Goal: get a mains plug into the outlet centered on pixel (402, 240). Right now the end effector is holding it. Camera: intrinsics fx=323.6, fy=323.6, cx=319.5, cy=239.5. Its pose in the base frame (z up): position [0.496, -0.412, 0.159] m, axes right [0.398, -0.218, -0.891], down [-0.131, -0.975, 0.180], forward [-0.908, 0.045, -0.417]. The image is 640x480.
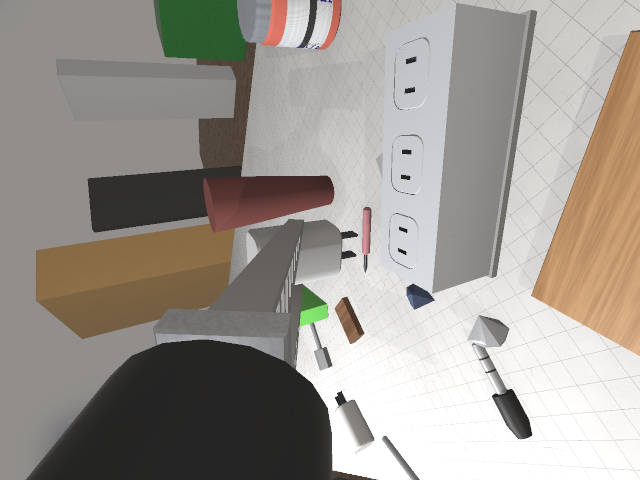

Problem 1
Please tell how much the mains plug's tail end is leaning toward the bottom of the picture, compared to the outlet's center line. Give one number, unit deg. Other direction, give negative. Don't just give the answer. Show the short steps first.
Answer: Tip at (354, 243)
30 mm back along its center line: (308, 251)
If it were straight, that would be at (308, 253)
The difference has a component of 2.1 px toward the top of the picture
At about 1.81 px/mm, that's 2.1 / 1.81 = 1.2 mm
Its tail end leans asin(1.2 / 30) = 2° that way, so its tip points toward the bottom of the picture
Answer: -2

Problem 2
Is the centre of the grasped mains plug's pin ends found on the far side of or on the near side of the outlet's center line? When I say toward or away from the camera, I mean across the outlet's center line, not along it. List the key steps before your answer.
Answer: Tip at (354, 243), outlet at (402, 240)
Gap along the axis ≈ 17.1 mm
Pushed straight in, it lands at (378, 238)
Its miss has a component of 23.2 px to the far side
Scale that way ≈ 1.04 px/mm
Offset = 23.2 / 1.04 = 22.3 mm
Answer: Far side

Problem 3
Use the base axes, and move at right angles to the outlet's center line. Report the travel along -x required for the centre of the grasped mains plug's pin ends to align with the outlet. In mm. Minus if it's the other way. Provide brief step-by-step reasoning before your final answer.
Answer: Move toward the bottom of the picture ≈ 4.4 mm, along [0.00, -1.00, 0.00]
Move to the far side ≈ -22.2 mm, along [-1.00, 0.00, 0.00]
x: 4.4 × 0.0 + -22.2 × -1.0 = 22.2 mm
Answer: -22.2

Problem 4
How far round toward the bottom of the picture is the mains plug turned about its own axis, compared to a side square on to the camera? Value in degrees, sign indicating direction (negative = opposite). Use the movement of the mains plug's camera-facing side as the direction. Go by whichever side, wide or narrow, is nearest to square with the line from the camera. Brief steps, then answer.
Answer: Across its tip, its midline runs from (353, 254) to (355, 232)
Square to the camera, that would run from (356, 255) to (352, 231)
So it's rolled about 26° toward the bottom of the picture
Answer: +26

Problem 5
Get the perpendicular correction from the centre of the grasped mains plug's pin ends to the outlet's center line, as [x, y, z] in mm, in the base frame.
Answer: [22.2, -4.4, 0.0]

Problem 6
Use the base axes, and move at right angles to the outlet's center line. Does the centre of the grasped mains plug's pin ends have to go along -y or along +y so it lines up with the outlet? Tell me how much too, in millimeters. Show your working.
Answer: Move toward the bottom of the picture ≈ 4.4 mm, along [0.00, -1.00, 0.00]
Move to the far side ≈ -22.2 mm, along [-1.00, 0.00, 0.00]
y: 4.4 × -1.0 + -22.2 × 0.0 = -4.4 mm
Answer: 4.4 mm -y

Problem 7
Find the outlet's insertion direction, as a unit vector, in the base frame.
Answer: [0.00, 0.00, -1.00]

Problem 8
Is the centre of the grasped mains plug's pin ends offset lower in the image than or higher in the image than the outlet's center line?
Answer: Higher

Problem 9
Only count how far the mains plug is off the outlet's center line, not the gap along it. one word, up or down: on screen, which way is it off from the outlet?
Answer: up
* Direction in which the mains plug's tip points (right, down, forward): [0.90, -0.14, 0.42]
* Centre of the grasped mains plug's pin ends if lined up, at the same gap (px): (377, 246)
